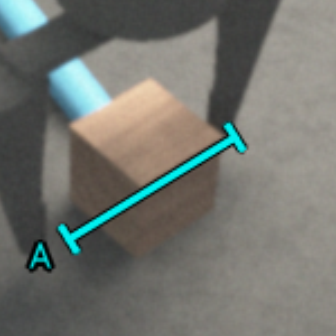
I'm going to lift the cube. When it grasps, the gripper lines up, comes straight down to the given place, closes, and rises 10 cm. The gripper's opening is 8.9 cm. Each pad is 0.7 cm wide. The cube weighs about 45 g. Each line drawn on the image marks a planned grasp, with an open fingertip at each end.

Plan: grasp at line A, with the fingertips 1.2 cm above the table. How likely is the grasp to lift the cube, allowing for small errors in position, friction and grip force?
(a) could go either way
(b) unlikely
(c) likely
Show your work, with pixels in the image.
Open fingertips: (69, 239) and (234, 137)
Way in: clear.
The fingers overlap it by 3.0 cm from their tips.
Width at the pads: 4.1 cm
Once gripped, the pads press on it head-on.
Weight: about 45 g
Center of mass: (143, 168), 0.4 cm horizontally from the middle of where it's gripped
The pads can hold that.
Answer: c
